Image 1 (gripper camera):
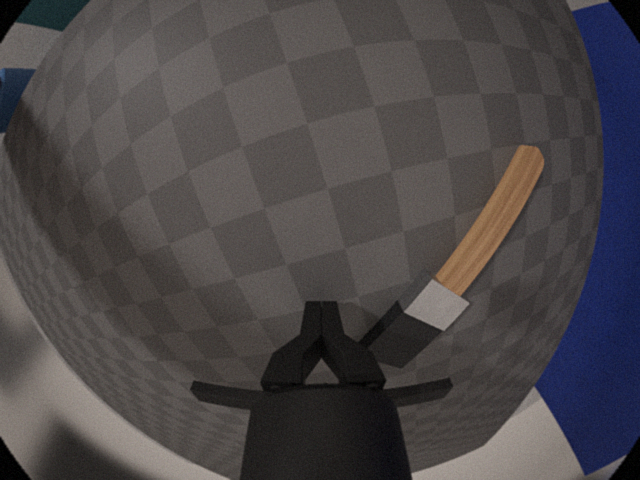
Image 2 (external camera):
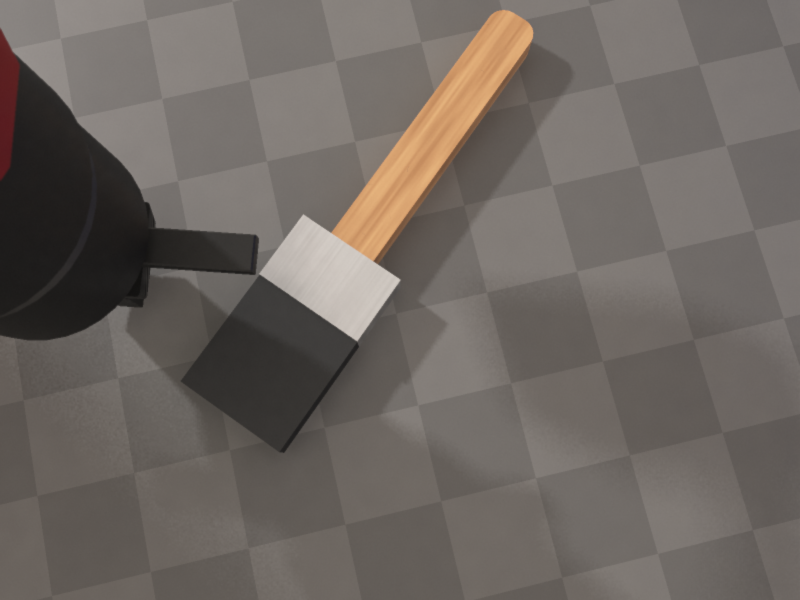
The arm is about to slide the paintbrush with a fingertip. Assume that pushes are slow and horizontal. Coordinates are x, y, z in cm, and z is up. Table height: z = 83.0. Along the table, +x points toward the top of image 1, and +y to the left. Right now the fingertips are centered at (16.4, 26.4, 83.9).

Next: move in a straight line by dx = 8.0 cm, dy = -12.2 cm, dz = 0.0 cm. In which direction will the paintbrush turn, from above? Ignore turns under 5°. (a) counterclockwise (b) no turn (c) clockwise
c

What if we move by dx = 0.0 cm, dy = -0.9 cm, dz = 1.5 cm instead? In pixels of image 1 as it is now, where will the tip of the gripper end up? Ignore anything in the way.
(337, 332)
